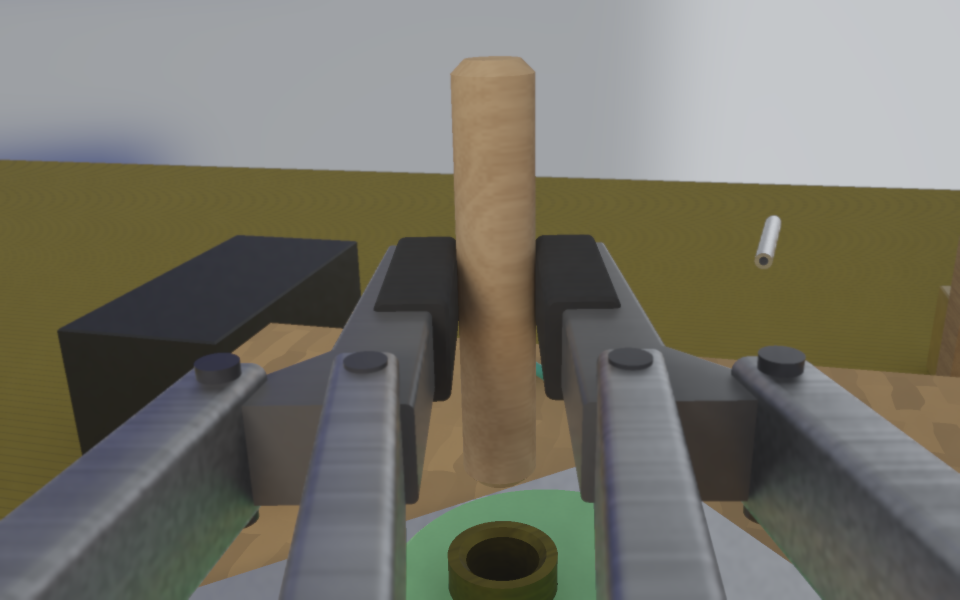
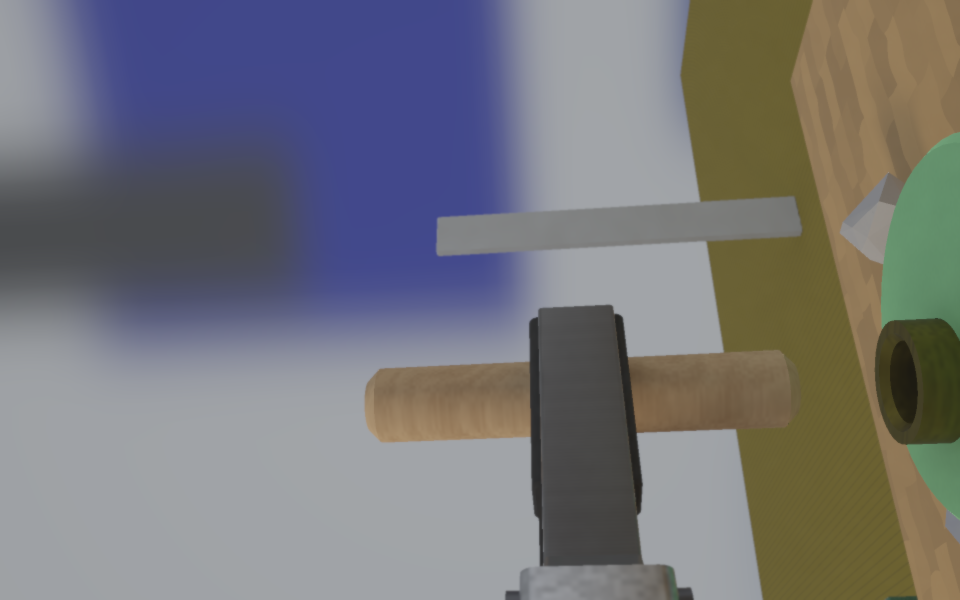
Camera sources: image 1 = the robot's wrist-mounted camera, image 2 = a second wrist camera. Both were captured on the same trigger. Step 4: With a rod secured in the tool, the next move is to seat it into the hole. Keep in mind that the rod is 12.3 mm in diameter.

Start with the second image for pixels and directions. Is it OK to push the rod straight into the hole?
Yes. It's lined up and straight, so slide it straight in.
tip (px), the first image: (500, 474)
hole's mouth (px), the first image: (502, 552)
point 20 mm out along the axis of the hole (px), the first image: (501, 453)
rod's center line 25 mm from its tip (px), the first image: (497, 339)
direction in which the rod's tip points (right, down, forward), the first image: [0.02, 0.94, 0.34]
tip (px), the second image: (793, 388)
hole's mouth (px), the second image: (897, 382)
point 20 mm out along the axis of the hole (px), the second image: (767, 387)
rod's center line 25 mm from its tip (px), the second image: (635, 394)
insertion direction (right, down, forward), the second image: [0.99, -0.05, -0.09]
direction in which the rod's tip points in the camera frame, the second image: [0.99, -0.05, -0.09]
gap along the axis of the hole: 16 mm
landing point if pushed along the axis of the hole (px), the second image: (897, 383)
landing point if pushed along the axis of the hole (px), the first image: (501, 553)
